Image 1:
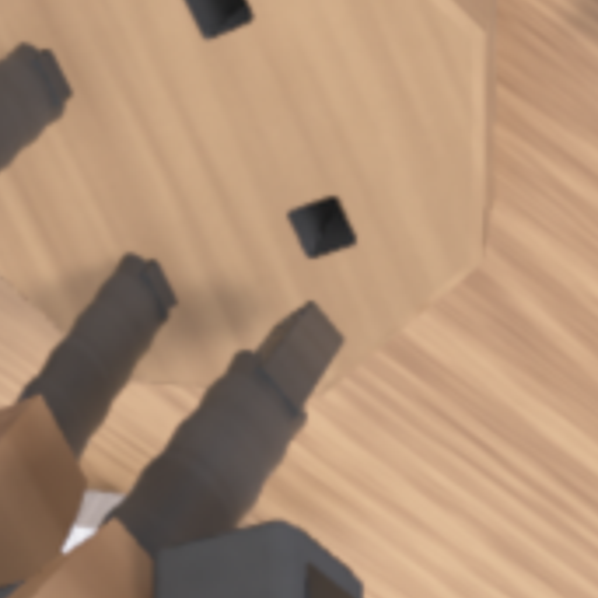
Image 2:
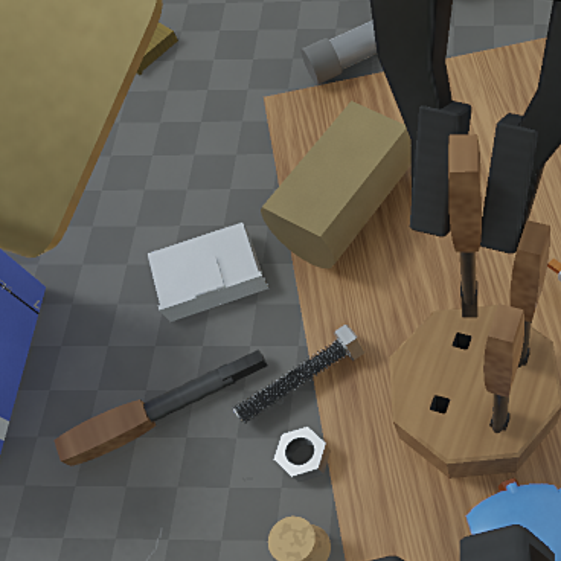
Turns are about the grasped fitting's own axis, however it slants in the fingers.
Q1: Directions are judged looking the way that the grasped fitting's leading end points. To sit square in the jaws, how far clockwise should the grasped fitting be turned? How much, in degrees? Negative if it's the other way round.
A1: 17.8

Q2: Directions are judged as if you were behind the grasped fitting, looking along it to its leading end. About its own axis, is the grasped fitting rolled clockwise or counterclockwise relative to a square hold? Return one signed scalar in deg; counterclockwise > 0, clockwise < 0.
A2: 17.8

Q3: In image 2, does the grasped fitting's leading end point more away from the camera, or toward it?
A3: Away

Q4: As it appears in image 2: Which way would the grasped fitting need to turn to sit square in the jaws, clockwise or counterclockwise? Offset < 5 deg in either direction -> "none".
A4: Clockwise

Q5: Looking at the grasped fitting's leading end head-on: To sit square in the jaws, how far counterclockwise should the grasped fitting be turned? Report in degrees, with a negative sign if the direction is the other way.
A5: 17.8
